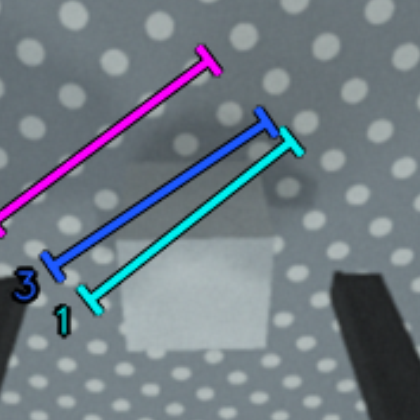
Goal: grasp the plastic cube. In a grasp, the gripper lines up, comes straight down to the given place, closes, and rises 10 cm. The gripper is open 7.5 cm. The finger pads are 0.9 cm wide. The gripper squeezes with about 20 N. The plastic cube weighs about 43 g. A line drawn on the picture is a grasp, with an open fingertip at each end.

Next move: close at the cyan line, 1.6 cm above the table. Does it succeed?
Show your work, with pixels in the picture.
Open fingertips: (90, 300) and (291, 141)
Way in: clear.
The fingers overlap it by 2.0 cm from their tips.
They meet a corner or a slope.
That's too steep for friction to hold.
Answer: No.
